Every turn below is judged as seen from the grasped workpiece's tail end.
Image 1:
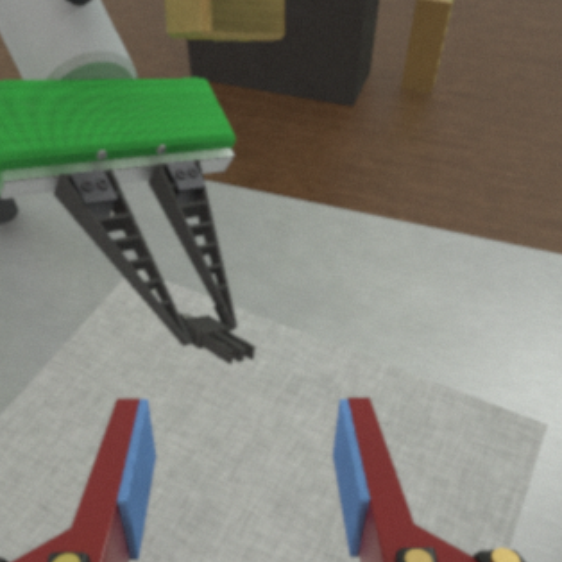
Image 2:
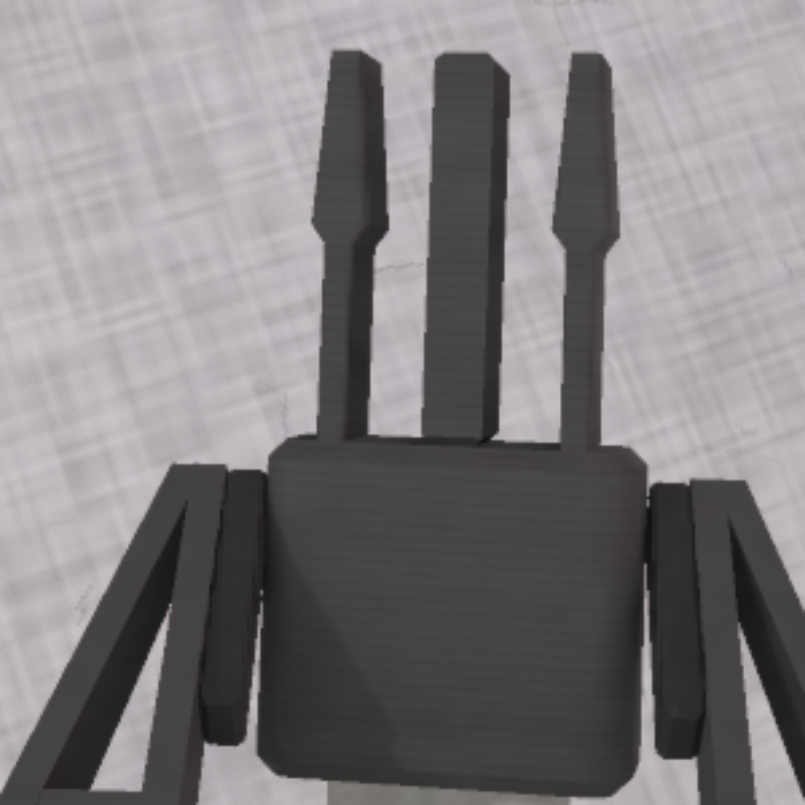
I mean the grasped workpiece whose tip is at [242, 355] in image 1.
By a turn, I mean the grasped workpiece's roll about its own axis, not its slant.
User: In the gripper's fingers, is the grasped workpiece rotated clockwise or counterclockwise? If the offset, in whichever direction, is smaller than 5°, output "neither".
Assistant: Counterclockwise
